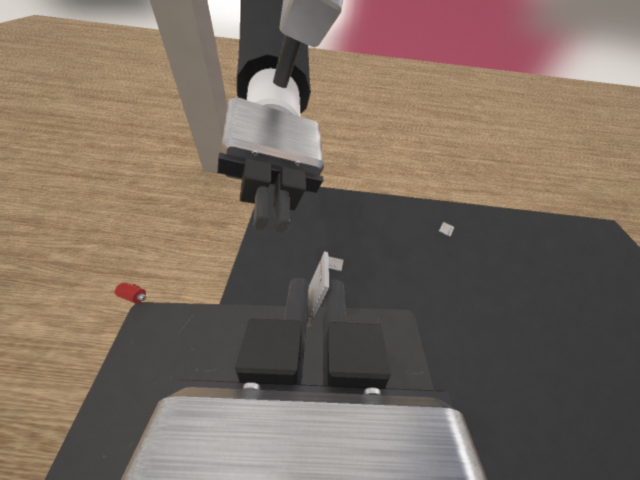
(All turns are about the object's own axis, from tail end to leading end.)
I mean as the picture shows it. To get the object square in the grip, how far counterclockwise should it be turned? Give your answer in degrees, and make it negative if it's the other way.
19
